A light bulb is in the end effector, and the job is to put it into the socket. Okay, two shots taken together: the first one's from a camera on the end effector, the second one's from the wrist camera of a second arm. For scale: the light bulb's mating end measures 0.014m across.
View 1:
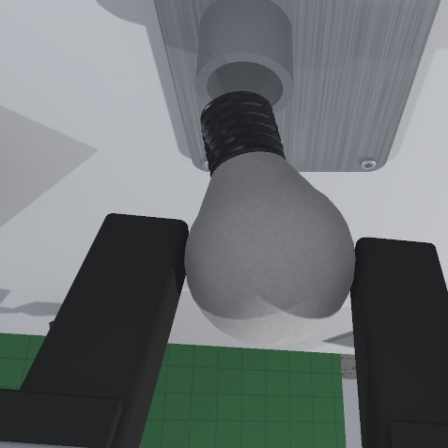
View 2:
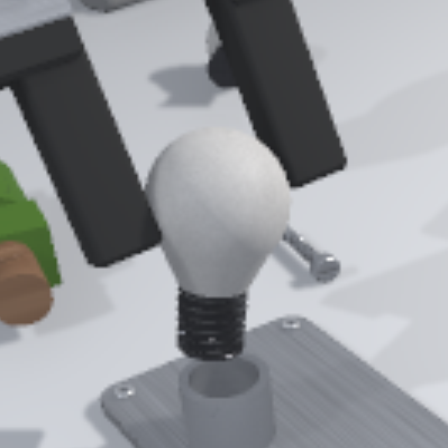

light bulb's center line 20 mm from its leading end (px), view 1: x=257, y=205
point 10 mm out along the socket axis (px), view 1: x=244, y=130
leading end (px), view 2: x=210, y=347
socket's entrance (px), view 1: x=245, y=89
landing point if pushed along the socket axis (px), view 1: x=236, y=84
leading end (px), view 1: x=235, y=115
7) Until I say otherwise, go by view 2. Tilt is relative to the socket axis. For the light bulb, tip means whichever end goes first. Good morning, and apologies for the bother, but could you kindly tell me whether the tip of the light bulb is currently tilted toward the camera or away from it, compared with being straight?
Toward
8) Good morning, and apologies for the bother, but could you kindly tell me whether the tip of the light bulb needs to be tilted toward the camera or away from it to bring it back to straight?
Away
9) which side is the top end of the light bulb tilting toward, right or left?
right
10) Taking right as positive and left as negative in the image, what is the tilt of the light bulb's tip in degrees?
-10.0°
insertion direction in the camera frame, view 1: [-0.03, -0.90, 0.44]
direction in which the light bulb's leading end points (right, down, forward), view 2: [-0.11, 0.86, 0.50]
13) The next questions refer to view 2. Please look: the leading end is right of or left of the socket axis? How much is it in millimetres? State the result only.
1.9 mm left
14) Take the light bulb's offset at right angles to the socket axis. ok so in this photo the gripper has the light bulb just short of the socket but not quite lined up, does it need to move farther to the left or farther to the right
farther to the right
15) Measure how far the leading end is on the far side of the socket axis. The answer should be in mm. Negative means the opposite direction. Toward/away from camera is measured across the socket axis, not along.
0.4
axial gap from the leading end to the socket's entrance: 7.4 mm
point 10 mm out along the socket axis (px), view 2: x=218, y=336
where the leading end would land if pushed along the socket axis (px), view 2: x=214, y=376
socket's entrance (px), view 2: x=223, y=376
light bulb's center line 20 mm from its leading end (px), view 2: x=215, y=254
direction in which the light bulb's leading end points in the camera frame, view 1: [-0.23, -0.87, 0.44]
